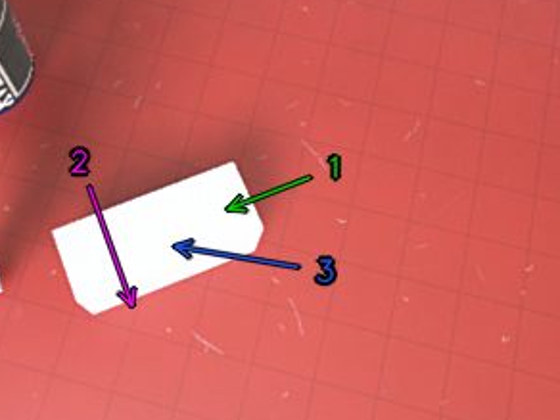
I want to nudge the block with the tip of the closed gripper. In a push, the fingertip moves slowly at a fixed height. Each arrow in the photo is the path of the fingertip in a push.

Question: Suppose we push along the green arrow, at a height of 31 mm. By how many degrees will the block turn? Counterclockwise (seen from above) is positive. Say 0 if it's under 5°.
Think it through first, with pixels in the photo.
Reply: The push goes from [310, 177] to [228, 209].
In the photo, it goes mostly left.
The center of mass is at [160, 241]. Projected to the push's height, it's at [159, 235].
The push's line passes through the center of mass.
Pushing left, through the center of mass, slides it with almost no turn.
Answer: 0
